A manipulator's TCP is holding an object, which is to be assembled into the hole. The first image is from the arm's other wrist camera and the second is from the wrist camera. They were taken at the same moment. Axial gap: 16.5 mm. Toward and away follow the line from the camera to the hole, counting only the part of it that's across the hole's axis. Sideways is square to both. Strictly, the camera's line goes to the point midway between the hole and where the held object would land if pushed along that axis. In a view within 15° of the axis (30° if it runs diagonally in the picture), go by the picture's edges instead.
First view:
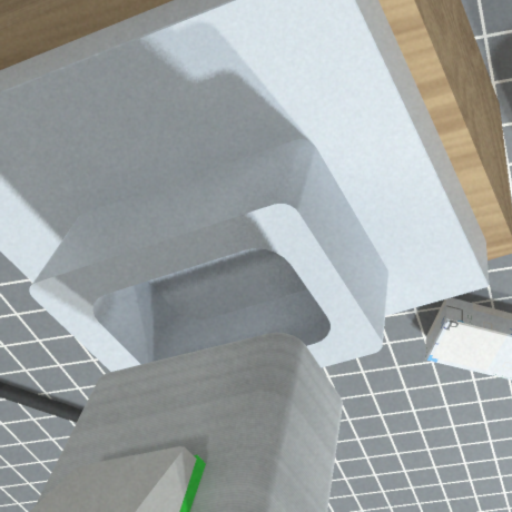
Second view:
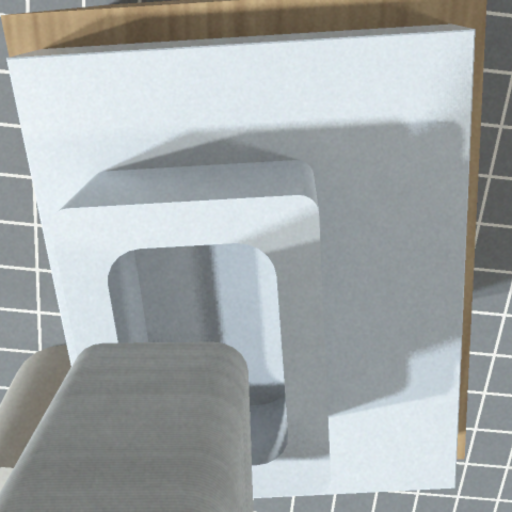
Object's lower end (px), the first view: [222, 395]
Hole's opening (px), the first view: [213, 320]
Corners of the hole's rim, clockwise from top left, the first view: [79, 302], [274, 240], [340, 336], [163, 386]
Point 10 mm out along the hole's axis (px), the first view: [198, 361]
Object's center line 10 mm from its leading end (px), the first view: [206, 447]
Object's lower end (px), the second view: [169, 462]
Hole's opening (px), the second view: [202, 364]
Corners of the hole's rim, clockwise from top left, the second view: [101, 250], [273, 241], [290, 463], [140, 471]
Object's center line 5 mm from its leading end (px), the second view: [163, 488]
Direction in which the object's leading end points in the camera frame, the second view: [-0.01, -0.37, 0.93]
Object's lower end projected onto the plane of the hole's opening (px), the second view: [187, 392]
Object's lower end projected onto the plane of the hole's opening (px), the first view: [245, 323]
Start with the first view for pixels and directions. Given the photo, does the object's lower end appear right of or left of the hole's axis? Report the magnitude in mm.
Right, 5 mm
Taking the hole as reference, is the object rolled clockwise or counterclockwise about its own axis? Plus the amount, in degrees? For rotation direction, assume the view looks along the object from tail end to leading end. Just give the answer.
Clockwise, 2.9°
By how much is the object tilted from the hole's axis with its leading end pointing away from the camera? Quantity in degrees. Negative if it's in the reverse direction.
0.0
